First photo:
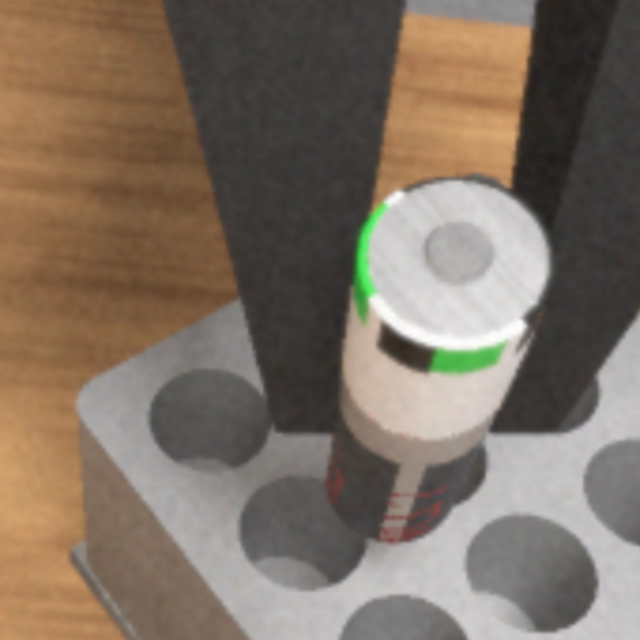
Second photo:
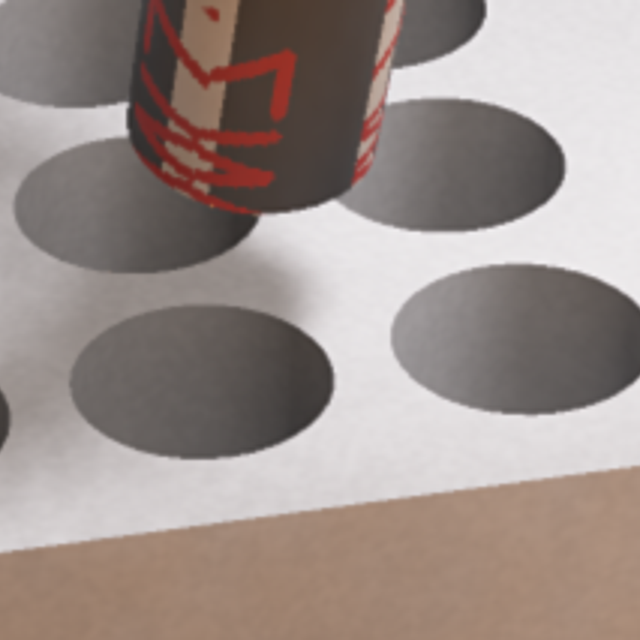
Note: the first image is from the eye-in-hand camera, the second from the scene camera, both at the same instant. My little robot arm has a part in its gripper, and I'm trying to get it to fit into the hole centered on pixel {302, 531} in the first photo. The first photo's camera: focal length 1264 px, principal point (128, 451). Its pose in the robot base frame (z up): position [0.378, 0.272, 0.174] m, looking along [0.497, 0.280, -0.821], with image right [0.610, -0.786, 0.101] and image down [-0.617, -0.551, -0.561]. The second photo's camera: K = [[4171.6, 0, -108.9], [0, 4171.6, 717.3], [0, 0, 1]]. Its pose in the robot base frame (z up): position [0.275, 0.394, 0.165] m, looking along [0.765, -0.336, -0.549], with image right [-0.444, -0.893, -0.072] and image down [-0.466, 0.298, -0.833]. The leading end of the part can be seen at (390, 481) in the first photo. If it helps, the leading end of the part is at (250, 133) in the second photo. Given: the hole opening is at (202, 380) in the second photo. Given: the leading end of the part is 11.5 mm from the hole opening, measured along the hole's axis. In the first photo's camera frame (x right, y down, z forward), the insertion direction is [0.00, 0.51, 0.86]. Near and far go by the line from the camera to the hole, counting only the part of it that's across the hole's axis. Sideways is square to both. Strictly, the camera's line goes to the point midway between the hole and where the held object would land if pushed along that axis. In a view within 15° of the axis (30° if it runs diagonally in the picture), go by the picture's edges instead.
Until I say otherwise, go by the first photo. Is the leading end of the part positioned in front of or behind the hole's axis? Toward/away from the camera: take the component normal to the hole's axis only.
behind
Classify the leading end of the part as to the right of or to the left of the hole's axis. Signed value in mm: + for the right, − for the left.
7.7
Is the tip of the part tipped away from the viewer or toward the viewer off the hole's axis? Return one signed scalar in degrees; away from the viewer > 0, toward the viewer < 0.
11
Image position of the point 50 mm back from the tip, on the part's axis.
(457, 257)
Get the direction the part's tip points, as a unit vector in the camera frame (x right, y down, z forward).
[0.10, 0.35, 0.93]
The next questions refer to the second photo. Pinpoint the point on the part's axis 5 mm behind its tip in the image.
(261, 65)
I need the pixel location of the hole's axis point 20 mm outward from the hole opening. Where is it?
(199, 78)
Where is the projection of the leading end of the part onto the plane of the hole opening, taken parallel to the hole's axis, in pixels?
(250, 301)
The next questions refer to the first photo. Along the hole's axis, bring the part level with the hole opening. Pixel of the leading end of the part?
(373, 529)
